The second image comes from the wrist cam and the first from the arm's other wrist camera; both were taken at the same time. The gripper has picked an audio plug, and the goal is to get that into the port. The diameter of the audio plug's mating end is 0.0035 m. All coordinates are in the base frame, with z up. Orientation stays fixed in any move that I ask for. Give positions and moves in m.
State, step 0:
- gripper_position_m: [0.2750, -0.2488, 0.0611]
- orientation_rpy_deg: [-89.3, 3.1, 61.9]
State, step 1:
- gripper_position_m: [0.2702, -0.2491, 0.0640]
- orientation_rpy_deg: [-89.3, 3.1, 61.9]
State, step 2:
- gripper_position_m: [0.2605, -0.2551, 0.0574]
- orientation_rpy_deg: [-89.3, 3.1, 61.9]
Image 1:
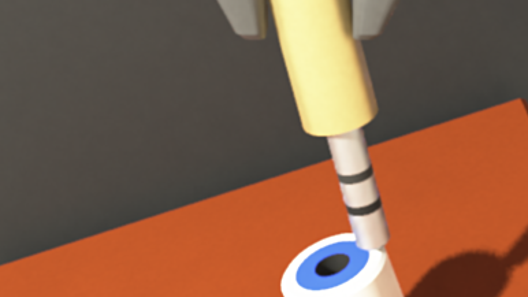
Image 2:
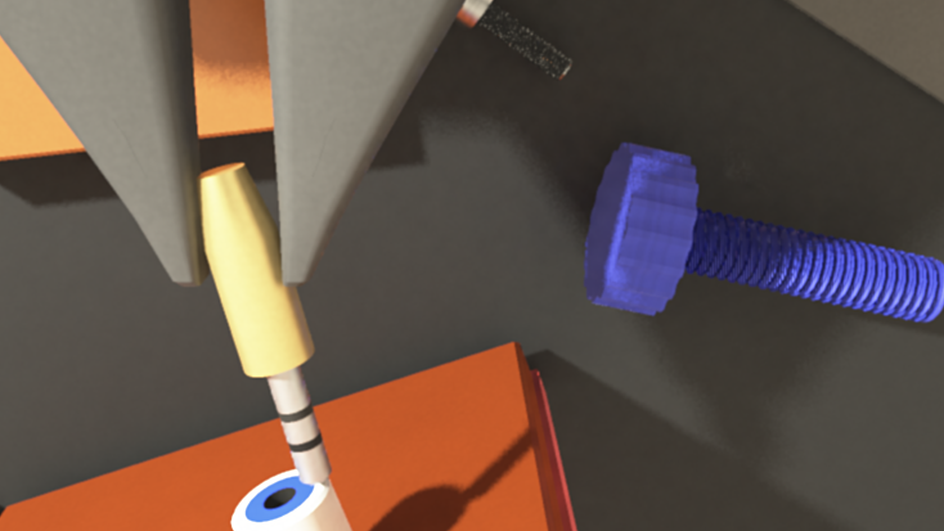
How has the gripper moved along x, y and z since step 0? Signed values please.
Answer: [-0.0145, -0.0063, -0.0037]
